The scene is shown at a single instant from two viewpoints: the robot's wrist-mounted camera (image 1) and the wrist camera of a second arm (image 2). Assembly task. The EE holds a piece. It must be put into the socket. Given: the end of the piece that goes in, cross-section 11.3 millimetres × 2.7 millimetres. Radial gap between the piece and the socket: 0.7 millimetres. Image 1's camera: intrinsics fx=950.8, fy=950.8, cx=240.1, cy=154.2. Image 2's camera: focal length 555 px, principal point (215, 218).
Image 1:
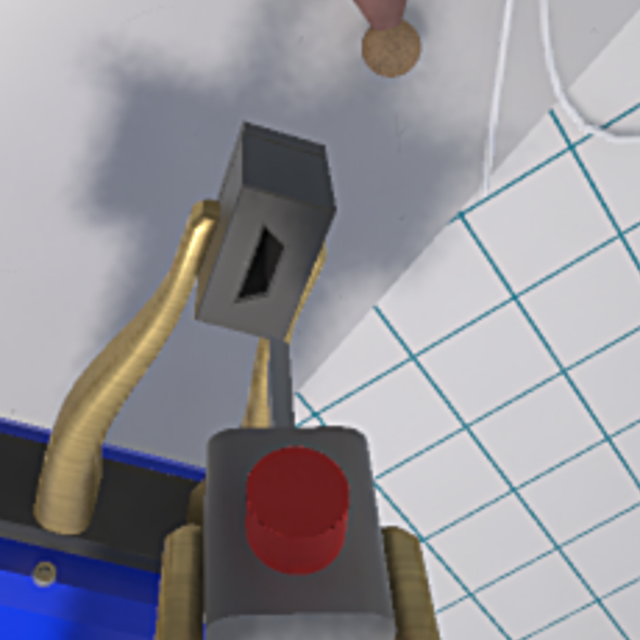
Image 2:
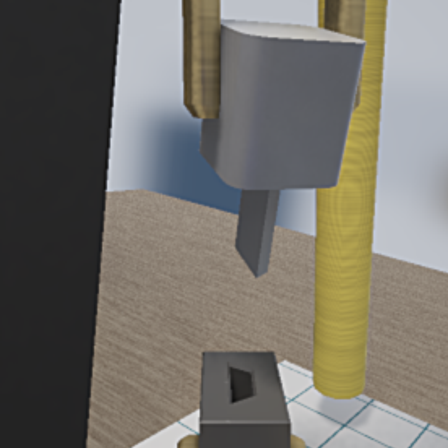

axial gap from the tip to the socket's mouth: 23.1 mm
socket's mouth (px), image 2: (241, 381)
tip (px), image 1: (277, 361)
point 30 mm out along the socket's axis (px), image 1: (266, 391)

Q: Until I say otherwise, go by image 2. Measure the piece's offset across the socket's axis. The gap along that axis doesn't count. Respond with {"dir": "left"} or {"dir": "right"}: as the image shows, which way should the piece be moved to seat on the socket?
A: {"dir": "left"}

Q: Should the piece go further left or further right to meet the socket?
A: left
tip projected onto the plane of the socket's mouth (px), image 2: (250, 381)
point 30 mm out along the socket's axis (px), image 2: (243, 224)

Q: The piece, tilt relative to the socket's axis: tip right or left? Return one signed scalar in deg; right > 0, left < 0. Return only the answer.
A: -6

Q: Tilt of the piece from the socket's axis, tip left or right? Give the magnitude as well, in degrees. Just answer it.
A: 6° left
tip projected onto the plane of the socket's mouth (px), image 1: (273, 270)
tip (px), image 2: (252, 262)

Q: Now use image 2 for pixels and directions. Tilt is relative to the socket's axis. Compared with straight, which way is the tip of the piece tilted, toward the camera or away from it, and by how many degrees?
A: Away from the camera, 12°
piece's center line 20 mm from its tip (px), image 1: (286, 494)
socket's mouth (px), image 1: (263, 268)

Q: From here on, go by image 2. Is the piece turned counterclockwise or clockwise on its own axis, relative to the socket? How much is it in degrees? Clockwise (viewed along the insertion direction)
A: 18° counterclockwise

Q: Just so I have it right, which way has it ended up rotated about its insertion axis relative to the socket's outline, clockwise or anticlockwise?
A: Anticlockwise
